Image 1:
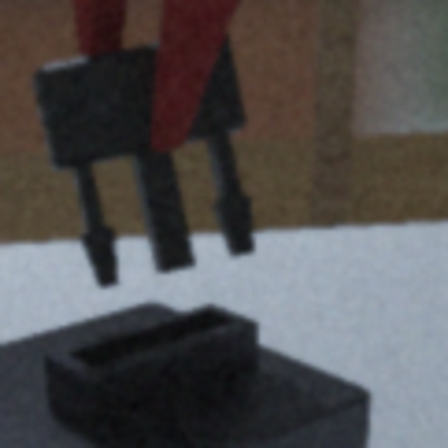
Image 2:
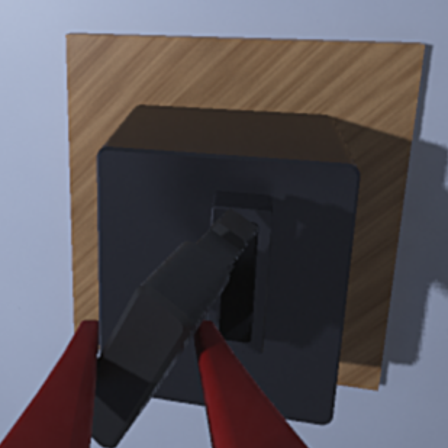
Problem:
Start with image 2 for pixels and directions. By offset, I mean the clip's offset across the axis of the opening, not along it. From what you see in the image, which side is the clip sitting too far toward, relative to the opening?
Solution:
The left

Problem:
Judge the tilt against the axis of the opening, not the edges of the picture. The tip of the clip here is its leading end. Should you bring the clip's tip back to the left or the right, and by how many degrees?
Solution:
The left, 18°

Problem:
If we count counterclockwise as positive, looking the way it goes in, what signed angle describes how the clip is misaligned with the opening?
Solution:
-25°

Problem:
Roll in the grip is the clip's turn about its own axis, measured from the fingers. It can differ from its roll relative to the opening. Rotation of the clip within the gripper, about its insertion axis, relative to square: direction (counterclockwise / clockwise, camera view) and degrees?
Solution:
clockwise, 25°

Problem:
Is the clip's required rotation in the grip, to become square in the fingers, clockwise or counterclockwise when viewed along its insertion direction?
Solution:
Counterclockwise

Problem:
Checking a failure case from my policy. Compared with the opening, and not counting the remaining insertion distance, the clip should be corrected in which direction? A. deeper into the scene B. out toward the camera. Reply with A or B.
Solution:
A

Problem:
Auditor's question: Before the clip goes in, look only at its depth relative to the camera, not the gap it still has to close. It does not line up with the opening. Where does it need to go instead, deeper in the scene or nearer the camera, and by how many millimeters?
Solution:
Deeper in the scene, 9.4 mm

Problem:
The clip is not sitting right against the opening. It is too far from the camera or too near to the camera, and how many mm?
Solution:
Too near to the camera, by 9.4 mm.
